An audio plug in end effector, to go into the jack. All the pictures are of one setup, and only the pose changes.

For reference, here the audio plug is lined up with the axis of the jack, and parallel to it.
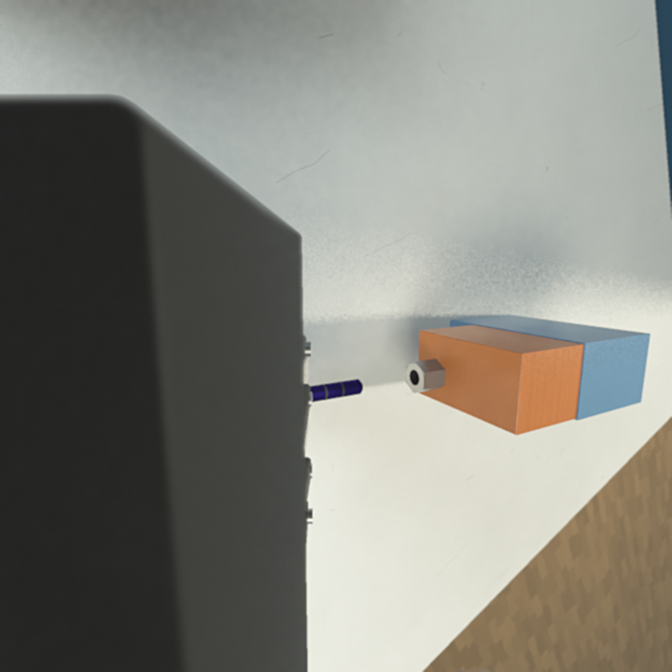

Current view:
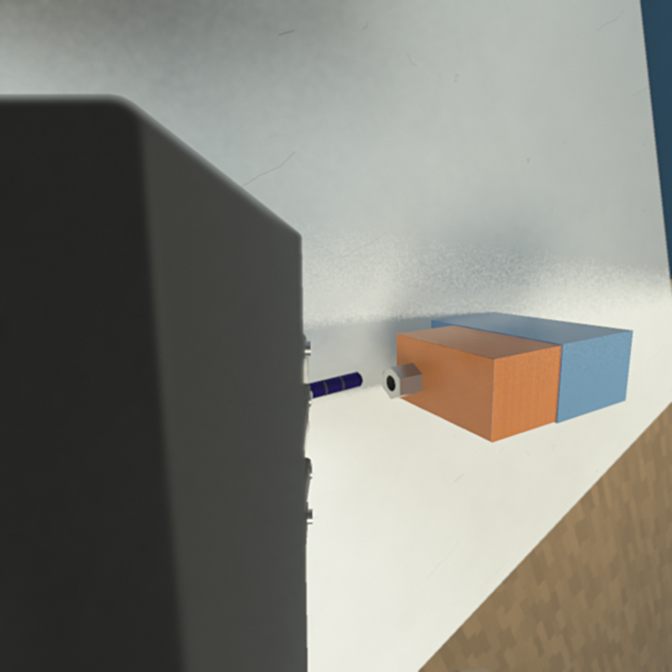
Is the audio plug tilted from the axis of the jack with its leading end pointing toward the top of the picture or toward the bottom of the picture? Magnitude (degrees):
up, 2.8°

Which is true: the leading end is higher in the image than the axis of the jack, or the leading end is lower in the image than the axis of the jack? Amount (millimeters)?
higher, 4.4 mm

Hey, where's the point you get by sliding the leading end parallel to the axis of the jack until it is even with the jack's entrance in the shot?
(392, 372)

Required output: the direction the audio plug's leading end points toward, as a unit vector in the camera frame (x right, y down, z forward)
[0.88, -0.17, 0.44]

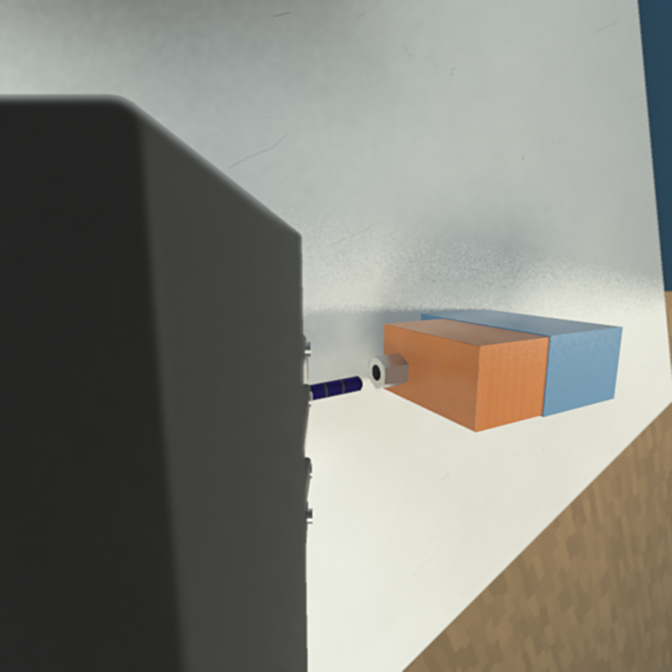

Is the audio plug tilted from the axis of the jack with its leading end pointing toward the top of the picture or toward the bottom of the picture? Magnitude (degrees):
up, 2.1°

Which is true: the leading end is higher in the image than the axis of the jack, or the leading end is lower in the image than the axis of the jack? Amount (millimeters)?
lower, 3.2 mm

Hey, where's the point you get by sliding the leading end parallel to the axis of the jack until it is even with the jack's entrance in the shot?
(378, 380)

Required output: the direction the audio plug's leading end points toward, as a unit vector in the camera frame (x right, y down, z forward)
[0.88, -0.12, 0.45]

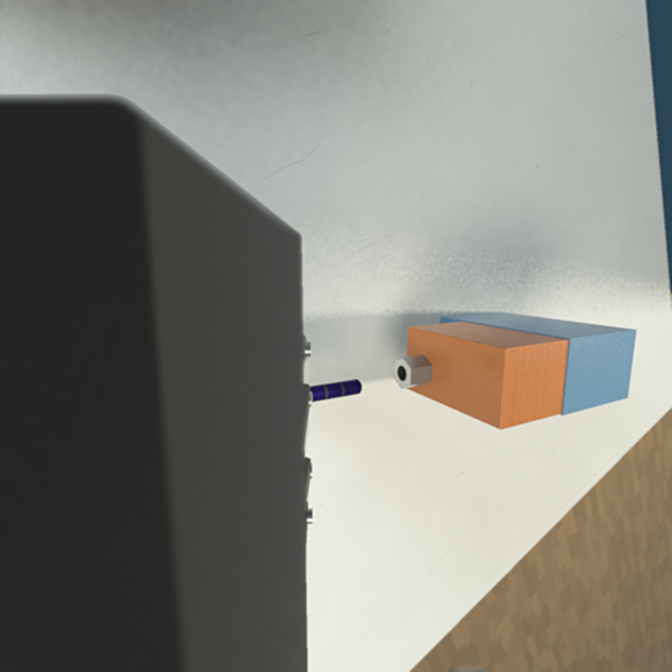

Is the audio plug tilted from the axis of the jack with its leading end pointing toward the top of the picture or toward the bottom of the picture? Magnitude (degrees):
up, 0.2°

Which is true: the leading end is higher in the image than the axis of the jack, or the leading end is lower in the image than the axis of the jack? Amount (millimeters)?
lower, 2.6 mm

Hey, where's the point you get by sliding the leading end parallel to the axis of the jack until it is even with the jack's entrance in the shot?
(405, 378)

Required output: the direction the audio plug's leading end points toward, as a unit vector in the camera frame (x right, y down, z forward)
[0.87, -0.08, 0.49]

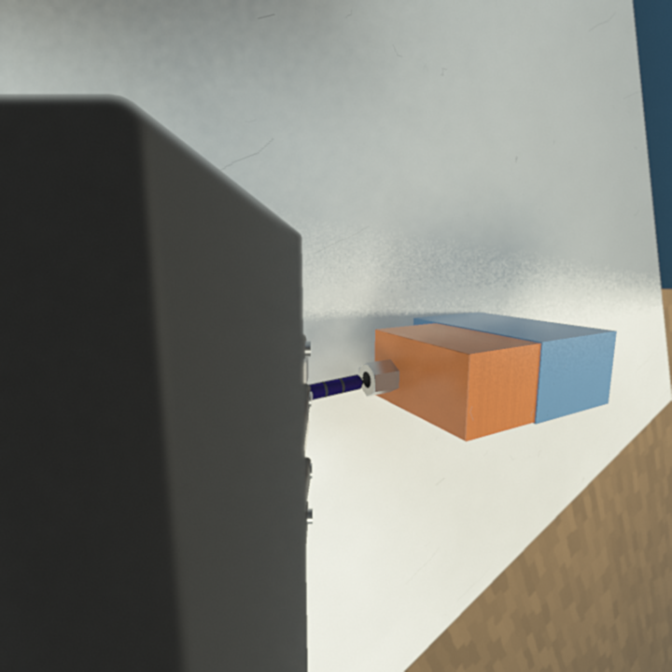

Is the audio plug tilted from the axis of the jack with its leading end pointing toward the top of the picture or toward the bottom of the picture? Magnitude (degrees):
up, 2.5°

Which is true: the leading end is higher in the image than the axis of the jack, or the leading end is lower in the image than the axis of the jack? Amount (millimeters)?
lower, 0.3 mm

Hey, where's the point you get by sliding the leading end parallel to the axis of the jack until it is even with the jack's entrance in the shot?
(368, 380)

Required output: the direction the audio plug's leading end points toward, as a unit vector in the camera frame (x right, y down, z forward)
[0.88, -0.14, 0.45]

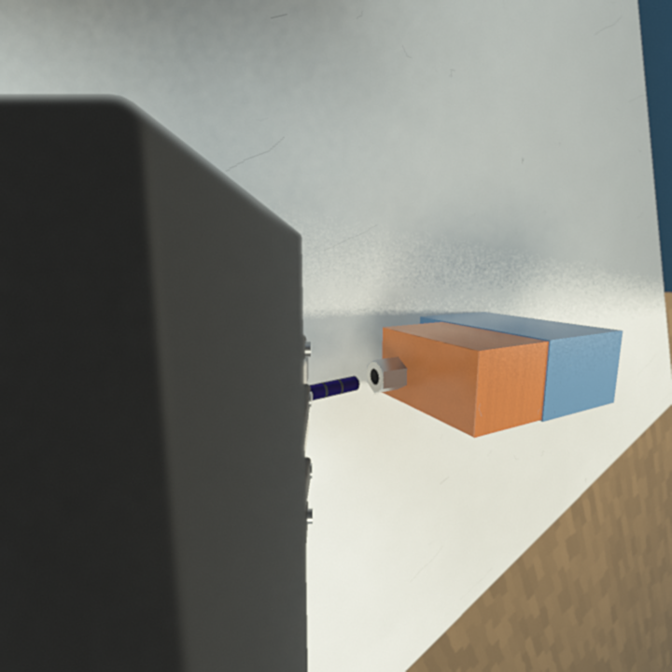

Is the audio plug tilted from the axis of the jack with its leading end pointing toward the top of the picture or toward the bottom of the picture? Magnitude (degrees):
up, 2.9°

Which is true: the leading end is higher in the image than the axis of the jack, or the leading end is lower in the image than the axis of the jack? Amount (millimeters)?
lower, 1.4 mm

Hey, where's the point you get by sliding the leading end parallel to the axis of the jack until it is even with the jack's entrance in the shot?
(371, 380)

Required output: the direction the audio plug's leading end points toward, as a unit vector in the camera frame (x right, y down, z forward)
[0.83, -0.11, 0.55]
